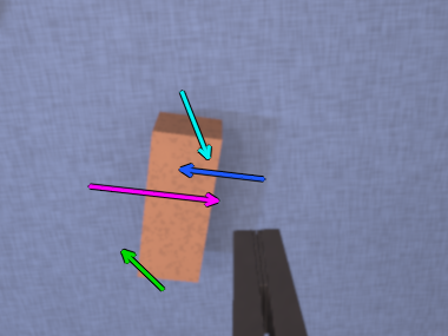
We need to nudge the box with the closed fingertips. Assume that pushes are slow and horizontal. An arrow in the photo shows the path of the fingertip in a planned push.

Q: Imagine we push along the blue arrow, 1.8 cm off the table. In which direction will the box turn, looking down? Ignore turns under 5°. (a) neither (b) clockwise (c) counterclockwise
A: c
